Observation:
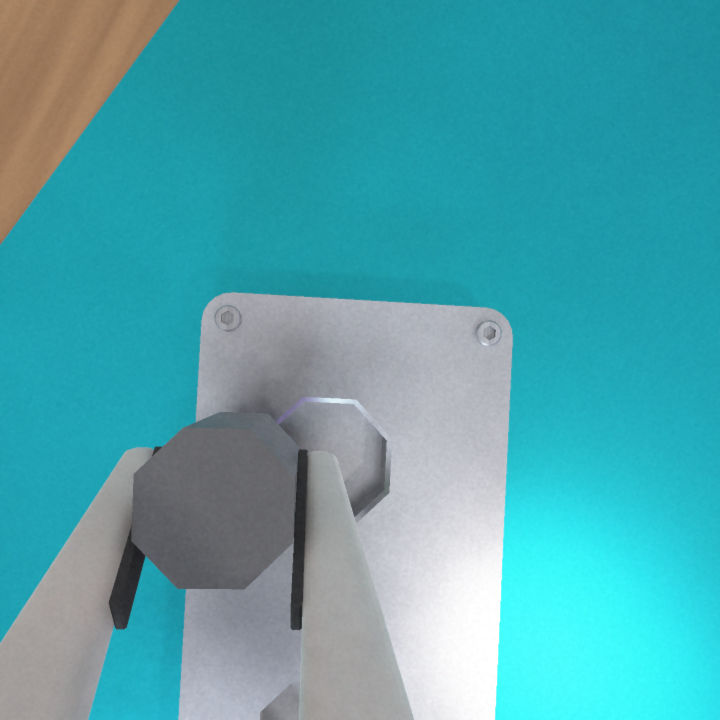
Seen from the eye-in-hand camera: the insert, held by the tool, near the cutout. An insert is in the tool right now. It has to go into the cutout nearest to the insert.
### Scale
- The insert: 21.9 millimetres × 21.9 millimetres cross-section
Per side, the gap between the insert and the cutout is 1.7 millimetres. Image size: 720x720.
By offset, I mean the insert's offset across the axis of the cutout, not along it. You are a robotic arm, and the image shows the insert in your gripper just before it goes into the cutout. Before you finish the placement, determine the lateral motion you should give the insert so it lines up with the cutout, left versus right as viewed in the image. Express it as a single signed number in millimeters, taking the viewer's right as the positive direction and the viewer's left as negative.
+16.3 mm
